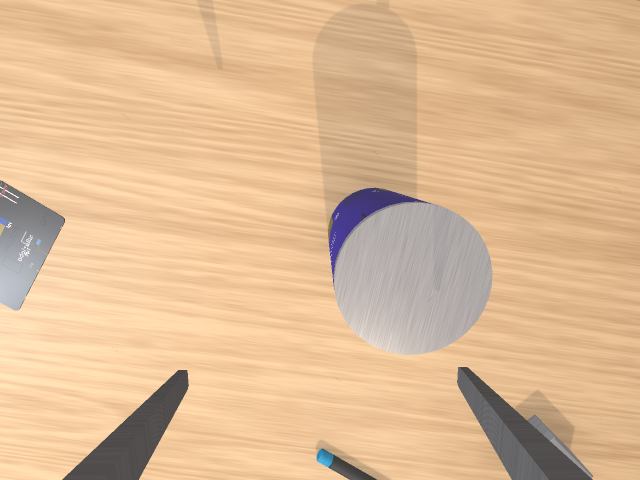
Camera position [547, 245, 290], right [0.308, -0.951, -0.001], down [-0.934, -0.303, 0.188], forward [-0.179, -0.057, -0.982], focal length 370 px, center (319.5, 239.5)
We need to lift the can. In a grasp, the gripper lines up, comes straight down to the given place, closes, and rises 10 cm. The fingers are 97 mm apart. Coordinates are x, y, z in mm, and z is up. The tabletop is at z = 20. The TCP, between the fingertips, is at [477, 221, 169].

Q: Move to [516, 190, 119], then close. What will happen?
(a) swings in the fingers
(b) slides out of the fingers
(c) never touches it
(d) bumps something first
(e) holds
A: e
